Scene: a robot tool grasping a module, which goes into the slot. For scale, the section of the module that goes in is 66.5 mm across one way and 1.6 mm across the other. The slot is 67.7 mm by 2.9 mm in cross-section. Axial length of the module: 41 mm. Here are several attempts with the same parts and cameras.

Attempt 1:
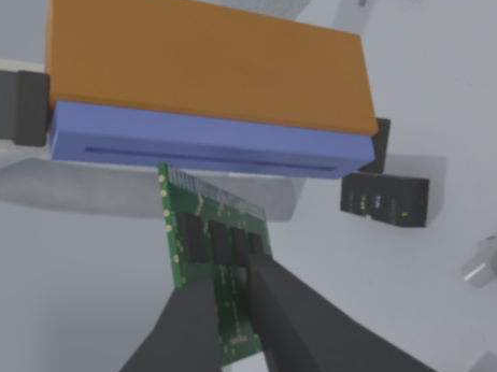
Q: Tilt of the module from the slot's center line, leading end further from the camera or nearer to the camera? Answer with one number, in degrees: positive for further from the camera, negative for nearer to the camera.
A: -2.9

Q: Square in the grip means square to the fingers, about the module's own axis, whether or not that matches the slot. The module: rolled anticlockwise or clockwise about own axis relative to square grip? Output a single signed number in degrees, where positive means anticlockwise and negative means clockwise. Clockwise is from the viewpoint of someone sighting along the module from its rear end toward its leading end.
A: 24.1

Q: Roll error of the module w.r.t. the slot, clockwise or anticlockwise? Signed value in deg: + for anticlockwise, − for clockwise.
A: -43.8
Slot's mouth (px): (222, 160)
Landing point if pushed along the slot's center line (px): (220, 170)

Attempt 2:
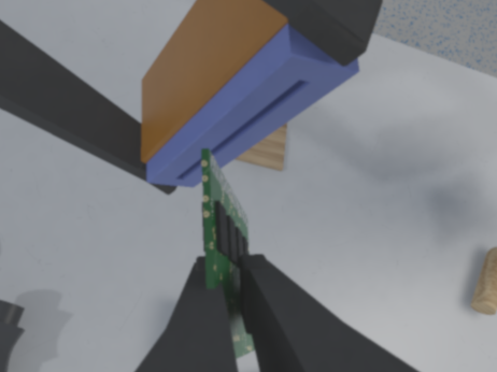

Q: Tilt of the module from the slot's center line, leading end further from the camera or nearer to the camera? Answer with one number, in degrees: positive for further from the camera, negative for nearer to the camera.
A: -1.7

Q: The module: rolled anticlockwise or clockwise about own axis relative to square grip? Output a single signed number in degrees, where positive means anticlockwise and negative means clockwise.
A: 11.0

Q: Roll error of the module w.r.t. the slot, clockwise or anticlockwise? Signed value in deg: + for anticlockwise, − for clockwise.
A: 36.7
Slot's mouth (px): (228, 140)
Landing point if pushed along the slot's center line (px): (227, 144)

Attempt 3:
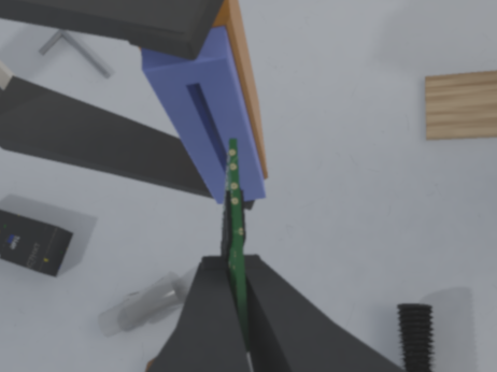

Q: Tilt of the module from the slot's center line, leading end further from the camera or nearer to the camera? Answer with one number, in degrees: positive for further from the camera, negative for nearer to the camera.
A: -1.6

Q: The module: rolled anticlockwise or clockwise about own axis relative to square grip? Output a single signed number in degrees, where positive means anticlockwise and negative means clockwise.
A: 0.0

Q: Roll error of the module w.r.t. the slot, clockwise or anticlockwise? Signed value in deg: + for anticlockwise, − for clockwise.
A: -11.2
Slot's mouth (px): (221, 152)
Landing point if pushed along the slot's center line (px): (224, 157)

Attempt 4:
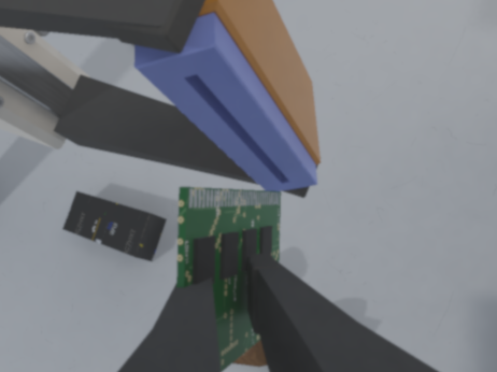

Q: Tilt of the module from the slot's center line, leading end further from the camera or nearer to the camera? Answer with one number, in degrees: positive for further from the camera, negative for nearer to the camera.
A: -19.0

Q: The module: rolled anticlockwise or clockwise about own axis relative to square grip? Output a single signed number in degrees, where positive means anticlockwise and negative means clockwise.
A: 24.2

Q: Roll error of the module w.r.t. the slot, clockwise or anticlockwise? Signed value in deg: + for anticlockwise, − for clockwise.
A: -0.8
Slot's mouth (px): (249, 141)
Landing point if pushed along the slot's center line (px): (240, 144)

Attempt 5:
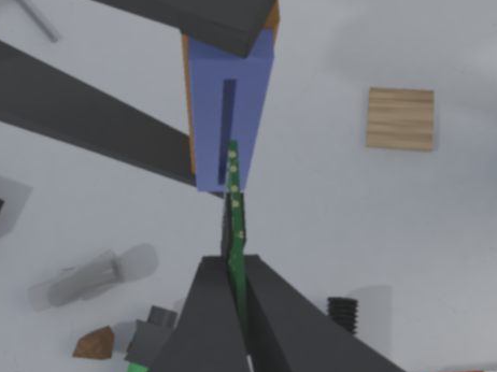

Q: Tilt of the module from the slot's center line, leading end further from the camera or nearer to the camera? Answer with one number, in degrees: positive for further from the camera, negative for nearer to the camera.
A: 0.0

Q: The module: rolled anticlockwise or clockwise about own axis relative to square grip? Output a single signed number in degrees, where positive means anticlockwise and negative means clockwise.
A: 0.0

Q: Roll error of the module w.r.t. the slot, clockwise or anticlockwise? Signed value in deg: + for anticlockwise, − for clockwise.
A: 0.0
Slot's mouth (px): (225, 144)
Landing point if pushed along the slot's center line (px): (225, 144)

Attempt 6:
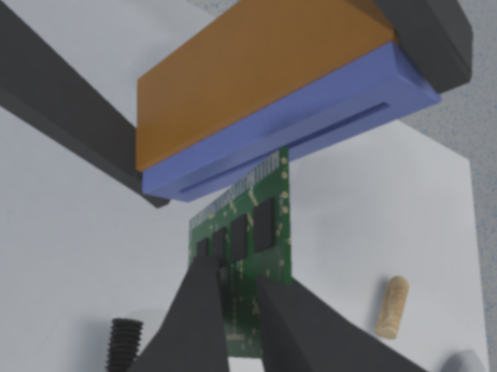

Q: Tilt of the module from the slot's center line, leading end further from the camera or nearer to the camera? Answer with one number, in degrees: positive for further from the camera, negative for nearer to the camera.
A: -0.6

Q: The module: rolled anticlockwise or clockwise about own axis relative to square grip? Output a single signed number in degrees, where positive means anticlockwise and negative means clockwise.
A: -18.3

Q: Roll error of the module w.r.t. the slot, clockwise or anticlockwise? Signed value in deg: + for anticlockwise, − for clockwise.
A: 21.8
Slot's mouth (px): (263, 157)
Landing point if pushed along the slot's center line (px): (227, 174)

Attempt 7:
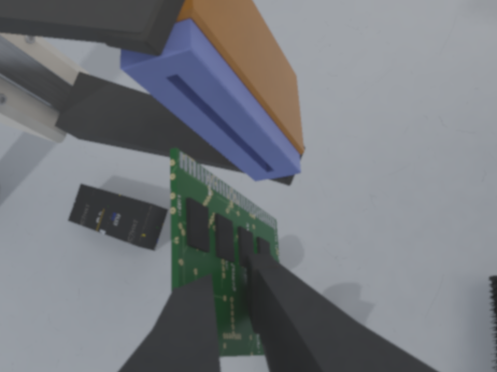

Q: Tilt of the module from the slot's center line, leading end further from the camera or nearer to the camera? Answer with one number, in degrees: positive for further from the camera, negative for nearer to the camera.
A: -0.2

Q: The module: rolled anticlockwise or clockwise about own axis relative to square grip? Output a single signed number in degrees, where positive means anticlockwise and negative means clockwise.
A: 25.4

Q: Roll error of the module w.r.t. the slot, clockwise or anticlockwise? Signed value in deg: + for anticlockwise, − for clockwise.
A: 0.0
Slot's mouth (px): (231, 134)
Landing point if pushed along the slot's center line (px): (231, 133)

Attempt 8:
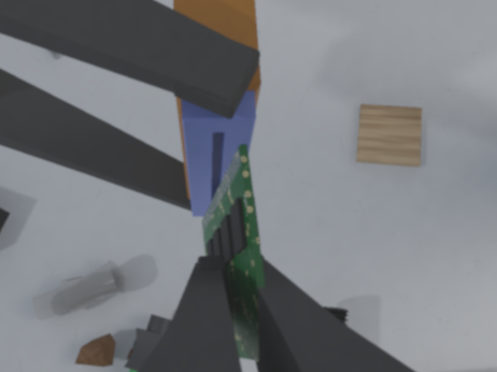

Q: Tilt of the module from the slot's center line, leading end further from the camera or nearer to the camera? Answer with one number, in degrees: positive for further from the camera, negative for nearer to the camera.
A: -2.6

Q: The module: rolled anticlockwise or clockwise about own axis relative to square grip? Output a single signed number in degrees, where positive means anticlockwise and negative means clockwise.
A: -7.1

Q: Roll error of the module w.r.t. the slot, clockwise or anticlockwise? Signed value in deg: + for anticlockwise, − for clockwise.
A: -7.0
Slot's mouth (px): (216, 180)
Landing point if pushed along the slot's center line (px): (217, 157)
